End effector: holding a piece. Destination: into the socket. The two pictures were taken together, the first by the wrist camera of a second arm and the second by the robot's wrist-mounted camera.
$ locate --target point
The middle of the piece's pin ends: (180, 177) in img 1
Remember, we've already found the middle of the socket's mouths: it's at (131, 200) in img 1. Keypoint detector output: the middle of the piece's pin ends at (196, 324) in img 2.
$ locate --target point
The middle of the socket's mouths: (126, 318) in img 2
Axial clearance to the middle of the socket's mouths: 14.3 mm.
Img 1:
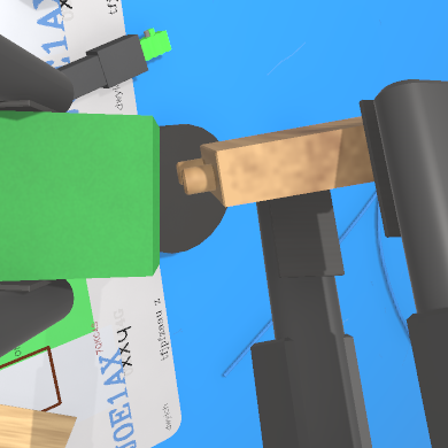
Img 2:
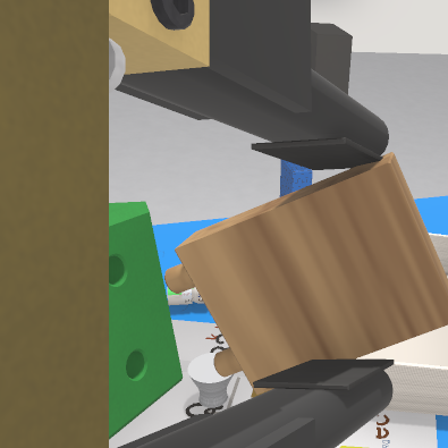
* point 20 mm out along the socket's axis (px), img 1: (206, 200)
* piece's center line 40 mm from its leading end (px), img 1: (332, 151)
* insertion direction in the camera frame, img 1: [-0.97, 0.00, -0.24]
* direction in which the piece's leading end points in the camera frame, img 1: [-0.98, 0.17, 0.06]
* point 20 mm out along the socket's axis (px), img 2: (200, 318)
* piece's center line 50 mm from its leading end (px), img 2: (379, 253)
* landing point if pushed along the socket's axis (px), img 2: (145, 324)
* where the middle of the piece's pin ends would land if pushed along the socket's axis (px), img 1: (127, 177)
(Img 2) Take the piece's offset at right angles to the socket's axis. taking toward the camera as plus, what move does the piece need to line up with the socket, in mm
+7.1 mm
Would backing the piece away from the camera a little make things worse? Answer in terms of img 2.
Yes
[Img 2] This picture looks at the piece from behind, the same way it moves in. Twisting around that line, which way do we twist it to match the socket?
Clockwise.
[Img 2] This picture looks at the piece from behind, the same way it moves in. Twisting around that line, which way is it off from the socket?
Counterclockwise.
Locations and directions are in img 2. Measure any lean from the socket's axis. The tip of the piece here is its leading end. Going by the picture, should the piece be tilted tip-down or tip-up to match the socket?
tip-up
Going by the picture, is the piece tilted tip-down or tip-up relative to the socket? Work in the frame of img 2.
tip-down
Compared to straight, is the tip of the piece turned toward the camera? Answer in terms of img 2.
Yes
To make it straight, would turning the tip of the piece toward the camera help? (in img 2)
No
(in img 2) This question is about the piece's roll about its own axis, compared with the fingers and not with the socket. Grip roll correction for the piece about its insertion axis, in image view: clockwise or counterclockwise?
clockwise
